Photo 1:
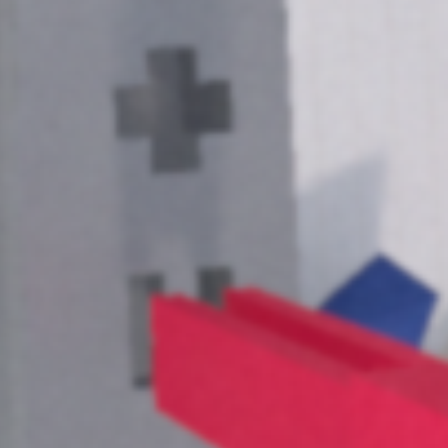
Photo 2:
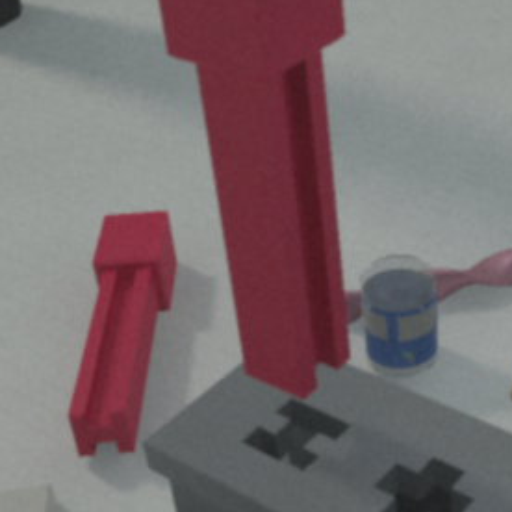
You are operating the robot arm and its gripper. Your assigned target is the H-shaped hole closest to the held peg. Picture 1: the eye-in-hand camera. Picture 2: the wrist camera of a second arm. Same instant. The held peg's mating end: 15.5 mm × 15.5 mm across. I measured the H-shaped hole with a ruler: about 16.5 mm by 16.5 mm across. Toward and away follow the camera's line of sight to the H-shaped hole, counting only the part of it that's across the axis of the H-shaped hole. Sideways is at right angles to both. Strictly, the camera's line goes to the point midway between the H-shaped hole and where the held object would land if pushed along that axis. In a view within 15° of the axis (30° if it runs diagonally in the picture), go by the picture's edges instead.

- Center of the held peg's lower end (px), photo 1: [202, 345]
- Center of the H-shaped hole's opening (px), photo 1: [183, 327]
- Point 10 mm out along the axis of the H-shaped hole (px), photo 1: [207, 338]
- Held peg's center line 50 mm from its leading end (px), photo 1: [358, 423]
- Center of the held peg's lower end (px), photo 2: [298, 369]
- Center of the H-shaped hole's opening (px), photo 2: [296, 432]
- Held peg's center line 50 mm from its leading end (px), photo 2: [271, 154]
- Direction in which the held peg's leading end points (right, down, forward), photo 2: [0.05, 0.84, 0.54]
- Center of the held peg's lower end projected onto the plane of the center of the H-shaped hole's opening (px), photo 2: [305, 425]
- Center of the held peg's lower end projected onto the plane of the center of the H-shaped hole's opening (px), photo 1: [165, 328]

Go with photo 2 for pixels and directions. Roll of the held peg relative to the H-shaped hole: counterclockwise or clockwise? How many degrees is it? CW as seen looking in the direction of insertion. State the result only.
Clockwise, 0.2°

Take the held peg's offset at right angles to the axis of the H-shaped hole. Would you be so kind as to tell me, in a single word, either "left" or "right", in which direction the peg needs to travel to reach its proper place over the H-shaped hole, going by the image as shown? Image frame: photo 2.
left

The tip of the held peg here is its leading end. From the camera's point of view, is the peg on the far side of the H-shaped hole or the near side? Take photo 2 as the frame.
The far side

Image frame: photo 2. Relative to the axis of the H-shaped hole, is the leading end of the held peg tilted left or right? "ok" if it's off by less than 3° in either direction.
ok
